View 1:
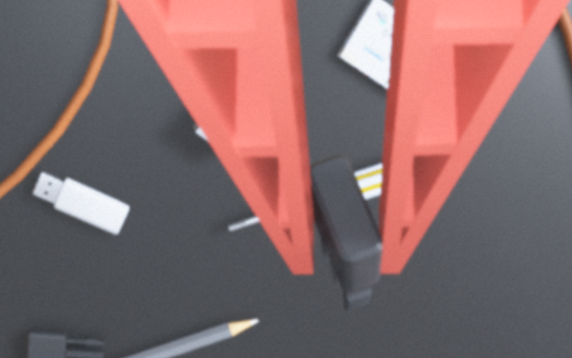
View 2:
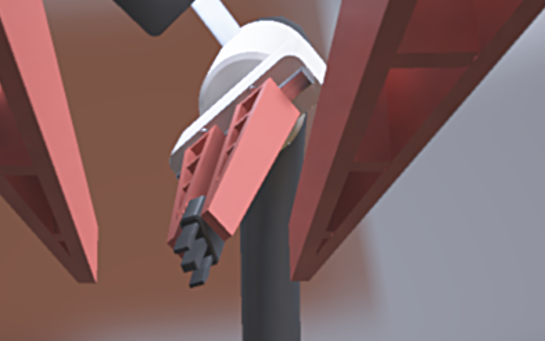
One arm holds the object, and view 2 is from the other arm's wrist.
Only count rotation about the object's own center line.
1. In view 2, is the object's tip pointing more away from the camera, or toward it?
Toward
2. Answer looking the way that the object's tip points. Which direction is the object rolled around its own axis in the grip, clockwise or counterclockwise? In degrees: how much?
20.7 degrees counterclockwise
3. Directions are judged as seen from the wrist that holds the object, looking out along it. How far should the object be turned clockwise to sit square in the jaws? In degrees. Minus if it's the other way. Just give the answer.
20.7
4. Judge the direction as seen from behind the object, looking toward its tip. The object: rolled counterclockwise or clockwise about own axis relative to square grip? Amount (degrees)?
20.7 degrees counterclockwise
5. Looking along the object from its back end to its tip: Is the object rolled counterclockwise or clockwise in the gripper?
Counterclockwise
